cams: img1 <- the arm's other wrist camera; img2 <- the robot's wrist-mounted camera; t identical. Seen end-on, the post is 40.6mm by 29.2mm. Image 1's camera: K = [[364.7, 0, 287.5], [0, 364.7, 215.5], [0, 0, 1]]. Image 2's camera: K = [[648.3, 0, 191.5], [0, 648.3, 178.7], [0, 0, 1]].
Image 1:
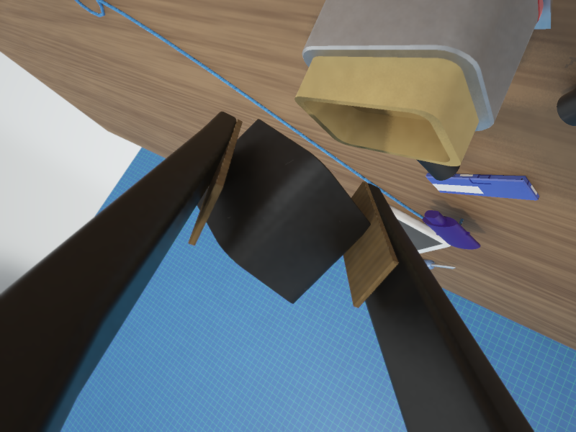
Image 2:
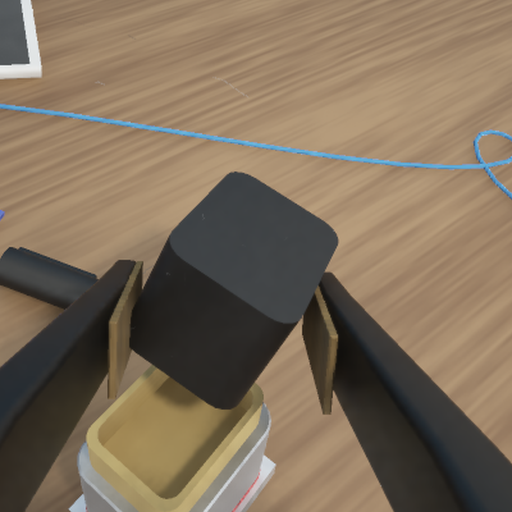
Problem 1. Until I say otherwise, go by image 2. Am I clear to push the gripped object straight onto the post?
Not yet. Swing the gripped object's back end 20 degrees left and 9 degrees closer to the camera, pivoting on its leading end. Turn it 12 degrees clockwise, as seen from its back end. Move the gripped object 7 mm left and 19 mm closer to the camera. Then guide it straight on.
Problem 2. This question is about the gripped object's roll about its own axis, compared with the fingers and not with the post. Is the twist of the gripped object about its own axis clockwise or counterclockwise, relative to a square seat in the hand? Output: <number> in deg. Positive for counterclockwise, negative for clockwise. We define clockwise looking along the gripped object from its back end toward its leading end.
-22
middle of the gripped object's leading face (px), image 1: (311, 170)
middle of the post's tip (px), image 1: (374, 131)
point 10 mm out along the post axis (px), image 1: (359, 165)
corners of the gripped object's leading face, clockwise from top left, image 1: (252, 114), (321, 158), (378, 233), (305, 176)
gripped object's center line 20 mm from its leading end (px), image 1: (265, 215)
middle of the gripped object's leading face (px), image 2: (208, 323)
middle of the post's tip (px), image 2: (177, 415)
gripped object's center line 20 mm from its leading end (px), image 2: (239, 272)
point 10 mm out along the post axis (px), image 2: (178, 395)
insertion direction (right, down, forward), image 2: [-0.03, 0.73, 0.69]
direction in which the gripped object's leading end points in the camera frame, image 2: [-0.37, 0.75, 0.54]
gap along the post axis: 13 mm
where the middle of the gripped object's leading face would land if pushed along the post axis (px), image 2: (206, 351)
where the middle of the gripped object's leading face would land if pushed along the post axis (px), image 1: (328, 132)
